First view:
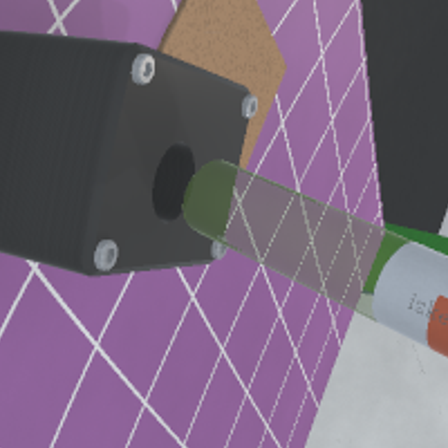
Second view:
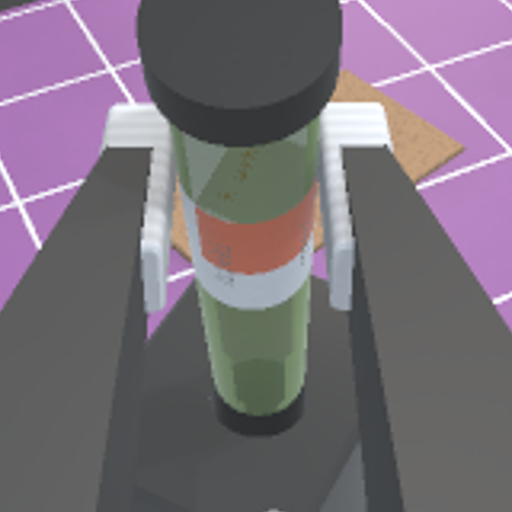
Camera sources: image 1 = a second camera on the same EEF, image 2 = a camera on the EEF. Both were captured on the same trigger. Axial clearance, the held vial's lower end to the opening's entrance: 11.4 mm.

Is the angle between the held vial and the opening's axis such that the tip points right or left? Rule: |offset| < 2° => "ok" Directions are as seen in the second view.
ok

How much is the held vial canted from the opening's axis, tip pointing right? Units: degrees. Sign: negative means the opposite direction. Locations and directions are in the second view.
+1

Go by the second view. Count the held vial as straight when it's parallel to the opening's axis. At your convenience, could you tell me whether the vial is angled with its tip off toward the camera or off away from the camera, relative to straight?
Away

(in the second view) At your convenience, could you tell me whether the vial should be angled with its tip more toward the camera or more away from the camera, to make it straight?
Toward

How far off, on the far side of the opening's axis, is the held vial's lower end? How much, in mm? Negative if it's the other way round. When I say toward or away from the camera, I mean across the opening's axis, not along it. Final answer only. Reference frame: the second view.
-2.4
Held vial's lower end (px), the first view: [208, 195]
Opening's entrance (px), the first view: [174, 182]
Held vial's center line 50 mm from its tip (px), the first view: [368, 269]
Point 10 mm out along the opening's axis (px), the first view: [208, 189]
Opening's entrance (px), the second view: [258, 397]
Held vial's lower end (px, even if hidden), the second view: [259, 373]
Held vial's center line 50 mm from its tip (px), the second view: [253, 274]
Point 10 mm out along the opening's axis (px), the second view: [258, 368]
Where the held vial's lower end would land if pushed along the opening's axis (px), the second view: [259, 406]
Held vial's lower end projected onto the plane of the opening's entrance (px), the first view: [169, 186]

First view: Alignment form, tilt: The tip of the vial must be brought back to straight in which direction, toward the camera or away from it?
The tip must be brought back 17° toward the camera.
